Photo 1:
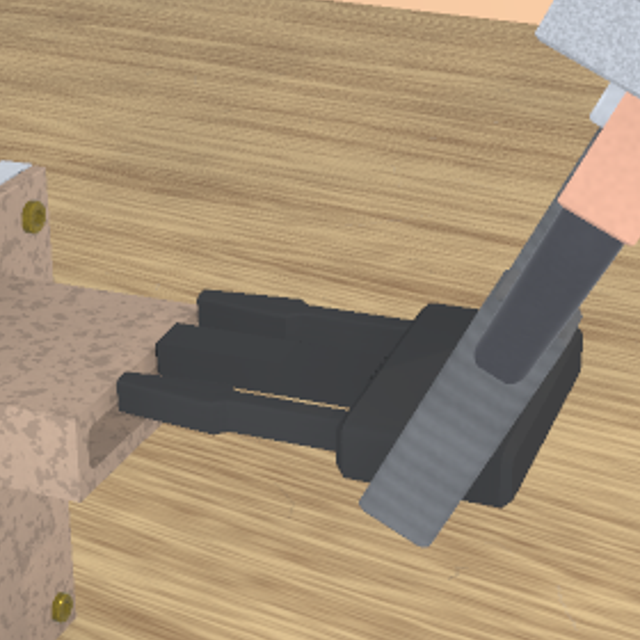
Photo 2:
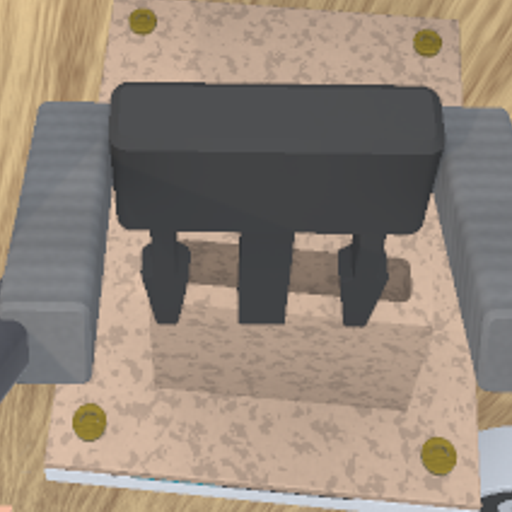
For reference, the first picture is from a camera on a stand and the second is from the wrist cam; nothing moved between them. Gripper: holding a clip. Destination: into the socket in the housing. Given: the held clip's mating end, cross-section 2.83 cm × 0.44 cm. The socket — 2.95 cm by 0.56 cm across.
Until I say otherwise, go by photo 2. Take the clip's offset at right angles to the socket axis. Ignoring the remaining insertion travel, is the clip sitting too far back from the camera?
No.
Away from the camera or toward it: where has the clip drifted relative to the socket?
Toward it
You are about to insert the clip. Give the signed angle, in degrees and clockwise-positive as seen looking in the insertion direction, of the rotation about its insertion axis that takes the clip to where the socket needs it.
+4°
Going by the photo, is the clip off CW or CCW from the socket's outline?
It's off 4° CCW.
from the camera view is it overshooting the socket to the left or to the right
to the left
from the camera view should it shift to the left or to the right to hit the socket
to the right
